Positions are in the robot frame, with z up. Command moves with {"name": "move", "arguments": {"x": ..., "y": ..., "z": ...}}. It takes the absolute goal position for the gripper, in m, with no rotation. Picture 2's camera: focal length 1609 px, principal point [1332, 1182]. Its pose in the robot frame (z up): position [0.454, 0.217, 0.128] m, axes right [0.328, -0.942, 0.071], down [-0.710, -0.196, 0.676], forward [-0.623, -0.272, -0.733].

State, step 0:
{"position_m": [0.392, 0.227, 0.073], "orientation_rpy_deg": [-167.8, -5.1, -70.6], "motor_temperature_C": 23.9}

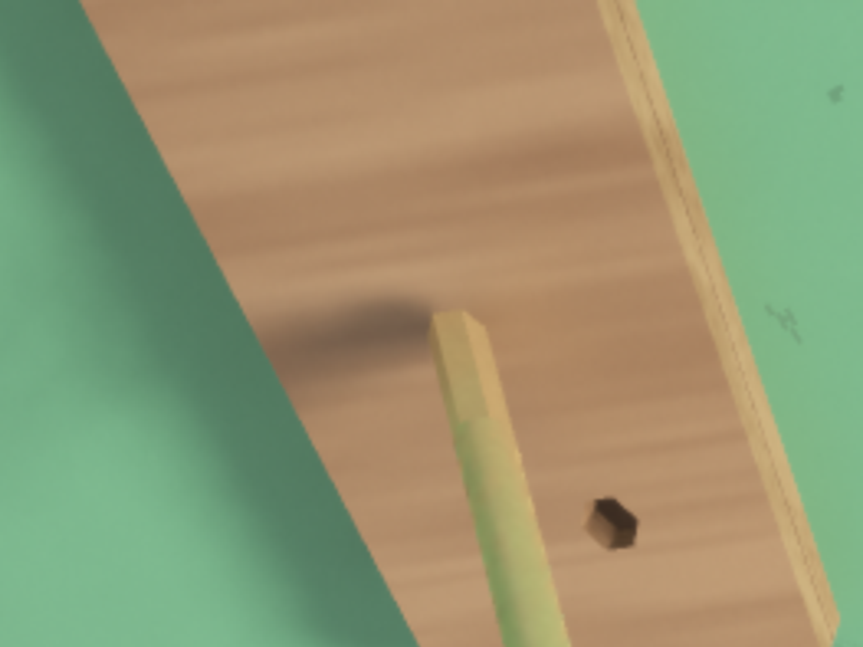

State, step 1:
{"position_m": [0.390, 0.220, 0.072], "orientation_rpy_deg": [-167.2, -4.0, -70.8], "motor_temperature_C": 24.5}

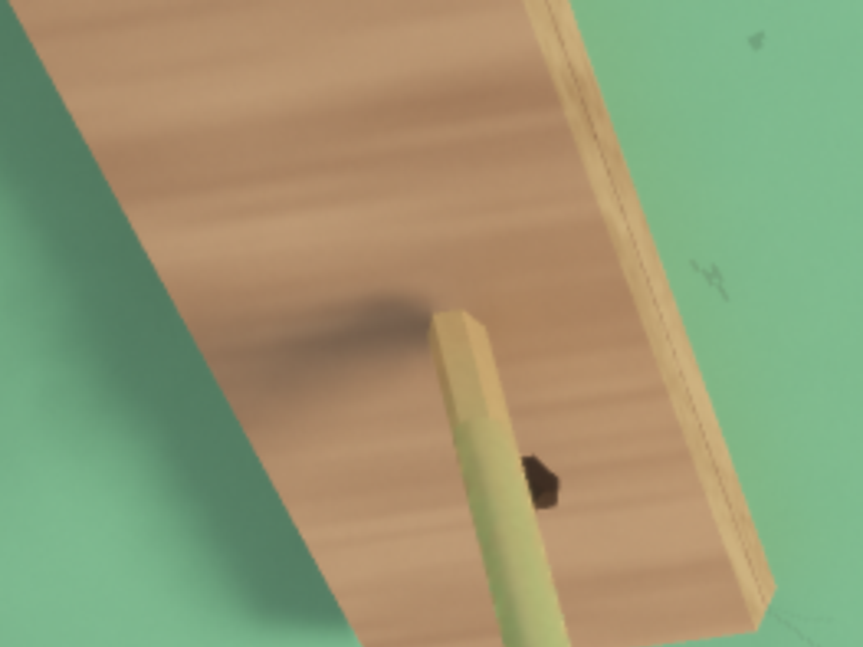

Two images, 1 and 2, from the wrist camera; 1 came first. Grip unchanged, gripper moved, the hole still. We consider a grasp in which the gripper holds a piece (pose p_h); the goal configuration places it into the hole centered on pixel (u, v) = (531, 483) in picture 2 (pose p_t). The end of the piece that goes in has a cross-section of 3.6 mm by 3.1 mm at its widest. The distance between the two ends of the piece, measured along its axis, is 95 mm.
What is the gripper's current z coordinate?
0.072
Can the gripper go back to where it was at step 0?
{"name": "move", "arguments": {"x": 0.392, "y": 0.227, "z": 0.073}}
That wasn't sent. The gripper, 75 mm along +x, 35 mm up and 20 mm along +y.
{"name": "move", "arguments": {"x": 0.465, "y": 0.240, "z": 0.107}}
